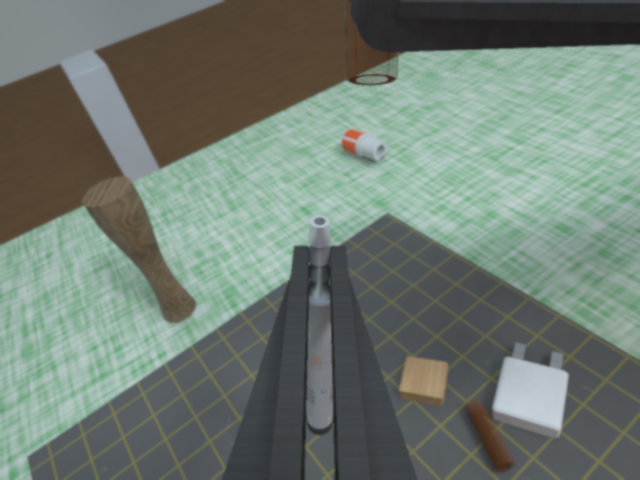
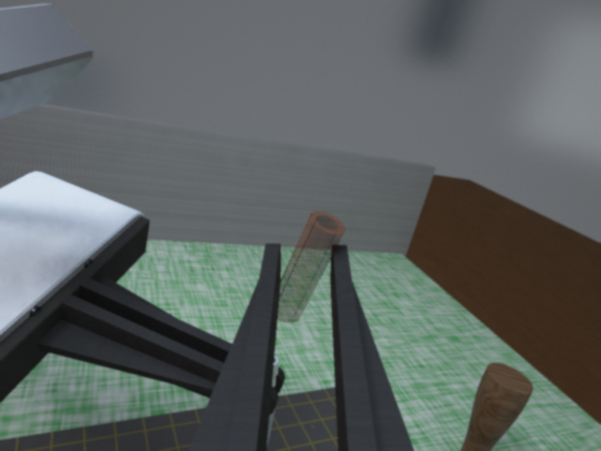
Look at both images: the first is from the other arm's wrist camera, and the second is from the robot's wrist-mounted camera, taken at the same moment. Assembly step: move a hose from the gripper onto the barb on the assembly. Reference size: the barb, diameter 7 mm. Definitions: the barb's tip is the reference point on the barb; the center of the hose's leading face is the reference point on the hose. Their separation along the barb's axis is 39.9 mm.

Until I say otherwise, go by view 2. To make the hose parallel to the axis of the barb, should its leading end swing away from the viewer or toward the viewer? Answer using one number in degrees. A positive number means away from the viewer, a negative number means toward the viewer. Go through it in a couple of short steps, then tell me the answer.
Leading end at (284, 311)
30 mm back along its center line: (316, 244)
If it were straight, that would be at (298, 241)
The difference has a component of 1.4 px away from the viewer
At about 1.8 px/mm, that's 1.4 / 1.8 = 0.8 mm
Its tail end leans asin(0.8 / 30) = 2° that way, so its leading end points toward the viewer
So: +2

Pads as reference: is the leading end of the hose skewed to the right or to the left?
Left

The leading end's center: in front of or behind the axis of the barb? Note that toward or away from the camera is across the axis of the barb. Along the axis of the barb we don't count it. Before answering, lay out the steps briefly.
View 2: leading end at (284, 311), barb at (272, 359)
View 1: leading end at (372, 79), barb at (319, 221)
Let g be the gap along the axis, d the offset away from view 2's camera, and s the offset to the right in view 2
s ≈ 1.4 mm
In view 2 it looks 16.7 mm out along the axis: 0.65 g + 0.76 d = 16.7
In view 1 it looks 12.0 mm across the axis (right is positive): -0.99 d - 0.14 s = 12.0
Solving: g = 40.1 mm, d = -12.3 mm
So: In front

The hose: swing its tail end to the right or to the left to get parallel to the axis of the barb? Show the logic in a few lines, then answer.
Leading end at (284, 311)
30 mm back along its center line: (316, 244)
If it were straight, that would be at (298, 241)
The difference has a component of 19.1 px to the right
At about 3.19 px/mm, that's 19.1 / 3.19 = 6.0 mm
Its tail end leans asin(6.0 / 30) = 12° that way, so its leading end points to the left
So: Left

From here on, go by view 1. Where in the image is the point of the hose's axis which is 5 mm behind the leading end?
(372, 56)

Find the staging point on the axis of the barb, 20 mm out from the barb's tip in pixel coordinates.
(319, 160)

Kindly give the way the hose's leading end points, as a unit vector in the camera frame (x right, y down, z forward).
[0.05, 0.86, 0.51]

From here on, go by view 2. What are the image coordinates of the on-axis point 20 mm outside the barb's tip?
(278, 325)

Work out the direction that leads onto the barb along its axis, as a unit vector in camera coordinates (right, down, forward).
[-0.16, 0.84, 0.53]

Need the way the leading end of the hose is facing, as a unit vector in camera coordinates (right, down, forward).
[-0.35, 0.79, 0.49]

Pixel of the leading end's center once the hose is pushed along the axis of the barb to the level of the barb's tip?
(270, 384)

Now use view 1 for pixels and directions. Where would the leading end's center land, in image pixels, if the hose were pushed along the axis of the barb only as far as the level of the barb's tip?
(361, 214)
